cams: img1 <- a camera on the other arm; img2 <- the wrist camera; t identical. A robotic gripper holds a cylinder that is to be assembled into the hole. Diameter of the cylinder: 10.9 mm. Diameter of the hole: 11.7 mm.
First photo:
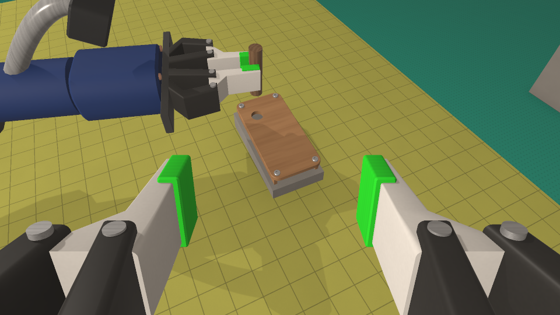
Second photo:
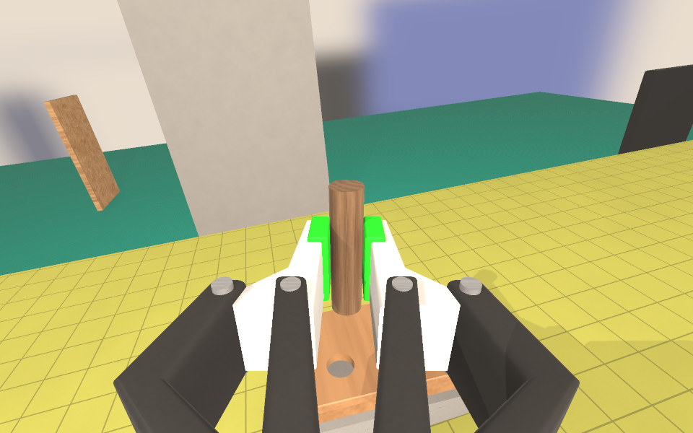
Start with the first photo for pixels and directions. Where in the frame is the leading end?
(256, 92)

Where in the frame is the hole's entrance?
(257, 115)

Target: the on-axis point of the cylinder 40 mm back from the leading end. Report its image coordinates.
(255, 54)

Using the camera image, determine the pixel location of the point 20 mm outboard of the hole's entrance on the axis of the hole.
(256, 100)

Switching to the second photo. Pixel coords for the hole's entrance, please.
(340, 365)

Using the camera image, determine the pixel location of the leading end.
(346, 305)

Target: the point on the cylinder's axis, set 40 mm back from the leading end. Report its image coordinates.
(346, 206)

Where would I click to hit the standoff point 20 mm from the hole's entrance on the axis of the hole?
(340, 330)

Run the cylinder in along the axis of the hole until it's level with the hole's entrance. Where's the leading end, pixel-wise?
(346, 365)

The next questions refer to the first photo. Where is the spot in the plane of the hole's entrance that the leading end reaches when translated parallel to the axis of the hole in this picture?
(257, 117)

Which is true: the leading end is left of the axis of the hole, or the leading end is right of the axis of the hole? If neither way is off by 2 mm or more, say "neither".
neither

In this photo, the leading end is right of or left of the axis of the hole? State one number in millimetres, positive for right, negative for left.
-0.1

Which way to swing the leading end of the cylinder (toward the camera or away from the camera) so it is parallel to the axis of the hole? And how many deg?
0°

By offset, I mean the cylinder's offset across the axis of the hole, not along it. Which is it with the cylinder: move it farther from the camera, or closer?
Move it farther from the camera, 2.5 mm.

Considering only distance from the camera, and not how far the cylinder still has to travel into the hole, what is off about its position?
It is too close to the camera

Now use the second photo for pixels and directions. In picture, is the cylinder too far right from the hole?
Yes

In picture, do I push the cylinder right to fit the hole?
No
